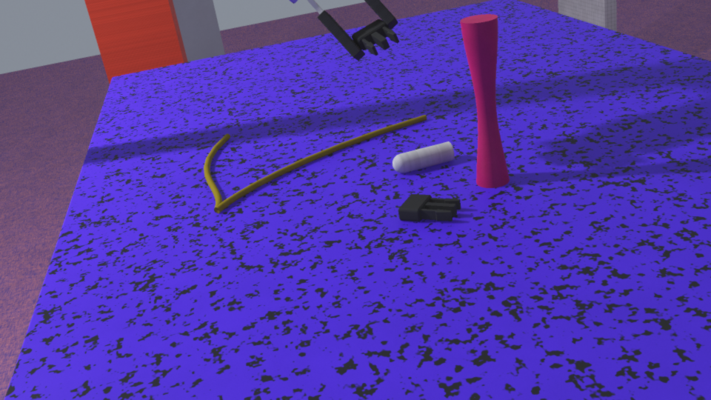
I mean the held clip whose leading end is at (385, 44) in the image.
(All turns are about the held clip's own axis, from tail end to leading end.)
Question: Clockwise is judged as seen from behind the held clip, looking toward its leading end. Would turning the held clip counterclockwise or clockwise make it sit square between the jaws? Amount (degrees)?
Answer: clockwise, 17°
